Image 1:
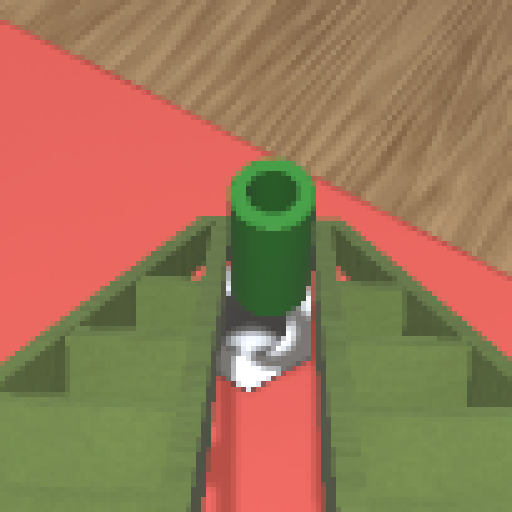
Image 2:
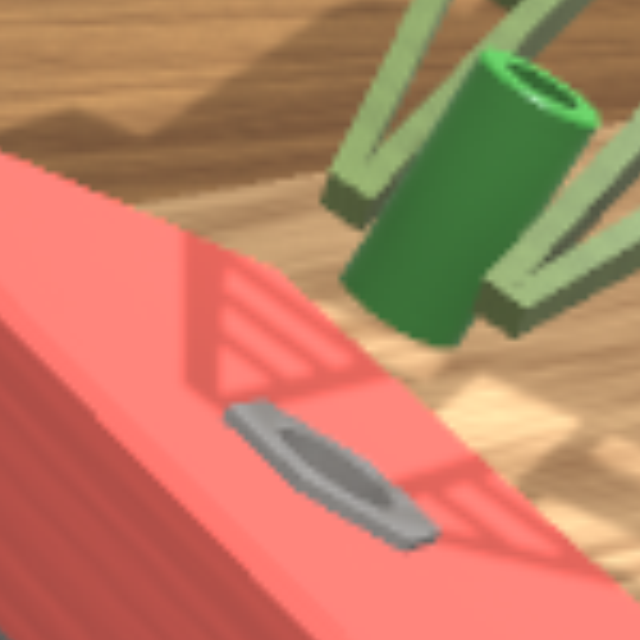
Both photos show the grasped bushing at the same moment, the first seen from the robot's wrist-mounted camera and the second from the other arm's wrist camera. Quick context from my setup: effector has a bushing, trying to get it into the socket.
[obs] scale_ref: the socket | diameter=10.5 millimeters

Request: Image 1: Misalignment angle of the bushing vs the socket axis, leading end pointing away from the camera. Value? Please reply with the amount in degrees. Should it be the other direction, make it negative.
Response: -6
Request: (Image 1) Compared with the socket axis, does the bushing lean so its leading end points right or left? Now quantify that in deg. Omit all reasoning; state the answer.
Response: 1° left
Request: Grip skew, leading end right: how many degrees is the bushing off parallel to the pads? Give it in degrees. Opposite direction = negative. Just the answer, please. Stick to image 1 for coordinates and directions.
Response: 0
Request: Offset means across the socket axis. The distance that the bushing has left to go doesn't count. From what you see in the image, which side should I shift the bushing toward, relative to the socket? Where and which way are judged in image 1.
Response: The left
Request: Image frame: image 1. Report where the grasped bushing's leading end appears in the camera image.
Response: (270, 282)
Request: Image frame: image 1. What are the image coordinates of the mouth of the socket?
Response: (249, 321)
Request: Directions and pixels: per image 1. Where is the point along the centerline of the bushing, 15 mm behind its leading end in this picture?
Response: (272, 216)
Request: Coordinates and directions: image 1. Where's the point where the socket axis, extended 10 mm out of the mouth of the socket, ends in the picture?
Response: (248, 291)
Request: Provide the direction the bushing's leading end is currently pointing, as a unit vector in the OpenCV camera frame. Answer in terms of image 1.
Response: [0.00, 0.56, 0.83]
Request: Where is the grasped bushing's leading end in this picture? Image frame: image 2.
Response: (399, 310)
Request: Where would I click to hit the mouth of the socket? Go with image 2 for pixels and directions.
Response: (336, 468)
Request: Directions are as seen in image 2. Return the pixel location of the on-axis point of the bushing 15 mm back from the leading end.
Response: (504, 143)
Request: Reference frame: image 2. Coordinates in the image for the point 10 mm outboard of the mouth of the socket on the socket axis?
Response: (411, 360)
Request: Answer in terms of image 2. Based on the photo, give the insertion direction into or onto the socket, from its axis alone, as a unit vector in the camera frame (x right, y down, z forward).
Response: [-0.53, 0.82, 0.23]
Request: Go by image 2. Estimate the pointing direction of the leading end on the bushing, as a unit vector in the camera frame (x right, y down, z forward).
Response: [-0.48, 0.82, 0.32]
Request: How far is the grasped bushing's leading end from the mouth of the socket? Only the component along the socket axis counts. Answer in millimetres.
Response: 13 mm
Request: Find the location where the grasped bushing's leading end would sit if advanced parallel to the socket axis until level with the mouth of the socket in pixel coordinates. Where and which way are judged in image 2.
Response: (306, 446)
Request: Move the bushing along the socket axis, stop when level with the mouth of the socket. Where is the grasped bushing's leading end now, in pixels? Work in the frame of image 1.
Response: (270, 321)
